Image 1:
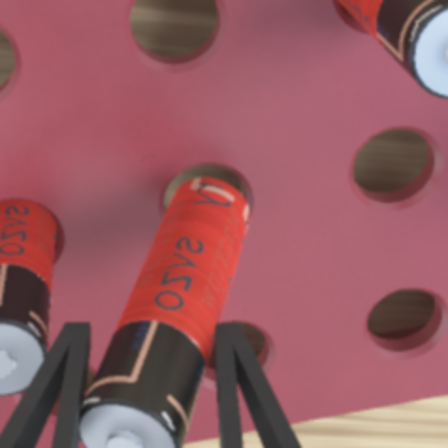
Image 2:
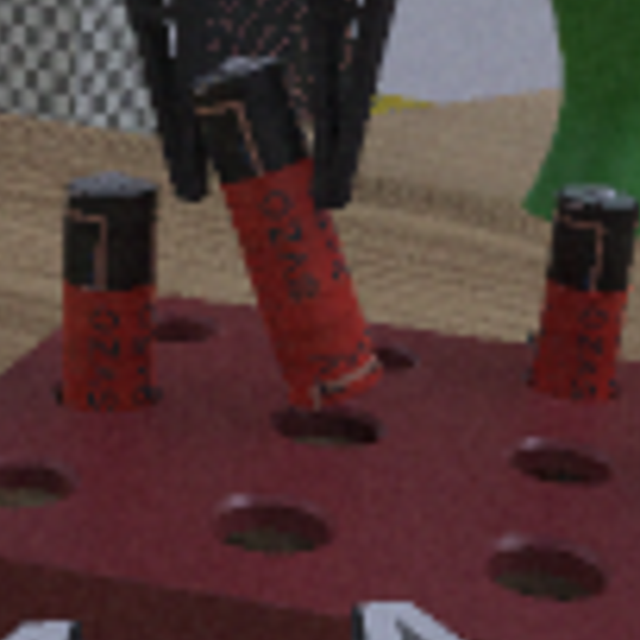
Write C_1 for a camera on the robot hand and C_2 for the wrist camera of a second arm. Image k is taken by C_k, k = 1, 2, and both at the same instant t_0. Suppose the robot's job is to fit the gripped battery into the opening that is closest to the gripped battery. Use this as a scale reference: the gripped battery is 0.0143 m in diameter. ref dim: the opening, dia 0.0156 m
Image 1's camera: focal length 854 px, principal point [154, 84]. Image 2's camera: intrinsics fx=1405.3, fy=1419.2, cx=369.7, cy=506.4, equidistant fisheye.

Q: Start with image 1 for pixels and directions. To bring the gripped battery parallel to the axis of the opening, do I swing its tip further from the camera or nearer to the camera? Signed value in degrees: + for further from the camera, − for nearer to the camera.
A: +3

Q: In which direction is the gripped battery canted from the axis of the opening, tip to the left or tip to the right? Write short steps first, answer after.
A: Tip at [210, 209]
30 mm back along its center line: [166, 330]
If it were straight, that would be at [238, 314]
The difference has a component of 73.4 px to the left
At about 6.78 px/mm, that's 73.4 / 6.78 = 10.8 mm
Its tail end leans asin(10.8 / 30) = 21° that way, so its tip points to the right
=> Right

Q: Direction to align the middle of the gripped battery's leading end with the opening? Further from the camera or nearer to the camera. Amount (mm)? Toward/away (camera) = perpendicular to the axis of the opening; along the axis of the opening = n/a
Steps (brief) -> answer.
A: Image 1: tip at [210, 209], opening at [206, 204]
Image 2: tip at [335, 388], opening at [328, 425]
Let g be the gap along the axis, d the offset away from image 1's camera, and s the offset to the right in image 1
s ≈ 0.5 mm
In image 1 it looks 1.1 mm out along the axis: 0.51 g + 0.86 d = 1.1
In image 2 it looks 5.5 mm out along the axis: 0.93 g - 0.37 d - 0.04 s = 5.5
Solving: g = 5.2 mm, d = -1.8 mm
=> Further, 1.8 mm
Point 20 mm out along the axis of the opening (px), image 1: [222, 266]
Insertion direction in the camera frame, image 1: [-0.07, -0.37, 0.92]
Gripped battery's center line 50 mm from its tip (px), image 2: [234, 70]
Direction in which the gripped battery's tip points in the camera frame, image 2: [0.28, 0.87, 0.41]
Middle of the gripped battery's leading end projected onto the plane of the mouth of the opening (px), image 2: [333, 421]
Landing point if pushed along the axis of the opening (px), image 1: [206, 195]

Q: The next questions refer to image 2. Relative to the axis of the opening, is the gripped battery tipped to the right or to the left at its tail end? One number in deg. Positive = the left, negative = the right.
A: +21
